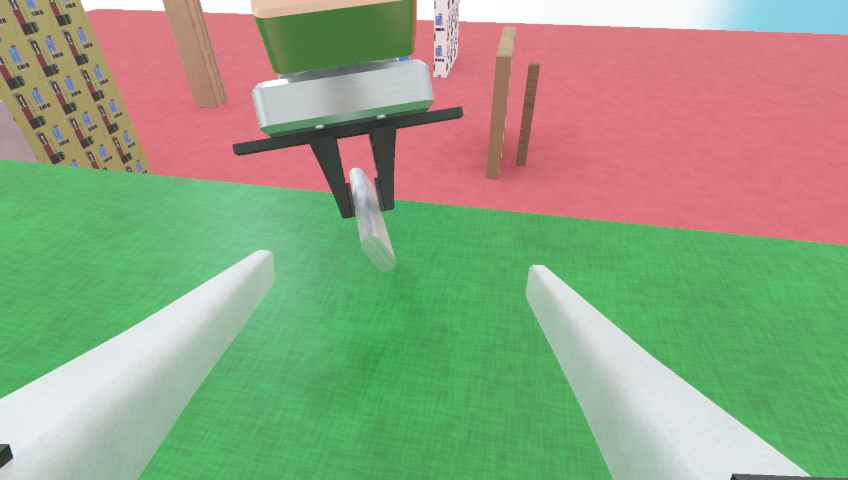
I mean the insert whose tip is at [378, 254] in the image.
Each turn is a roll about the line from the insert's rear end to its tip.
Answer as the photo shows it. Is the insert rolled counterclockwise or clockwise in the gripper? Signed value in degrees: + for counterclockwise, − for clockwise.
25.2
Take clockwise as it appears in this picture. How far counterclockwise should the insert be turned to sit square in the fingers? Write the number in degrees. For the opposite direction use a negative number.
-25.2
